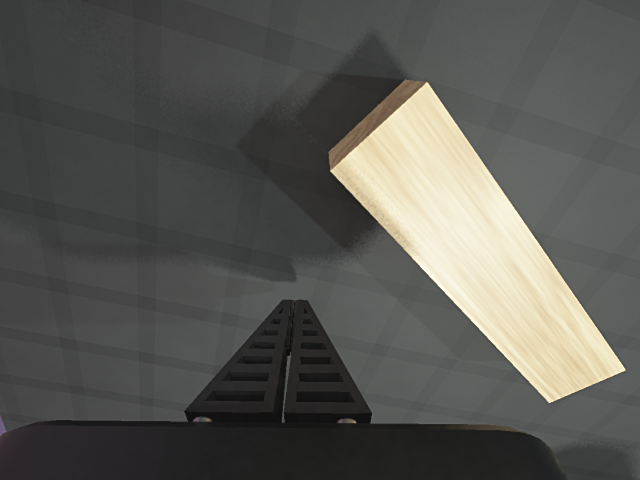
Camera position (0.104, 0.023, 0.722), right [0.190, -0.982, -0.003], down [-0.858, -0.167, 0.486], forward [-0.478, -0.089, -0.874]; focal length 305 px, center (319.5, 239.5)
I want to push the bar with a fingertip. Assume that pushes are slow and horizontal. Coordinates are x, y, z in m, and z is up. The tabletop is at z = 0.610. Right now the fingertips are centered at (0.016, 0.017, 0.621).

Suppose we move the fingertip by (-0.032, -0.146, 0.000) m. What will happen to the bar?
It slides along with almost no turn.
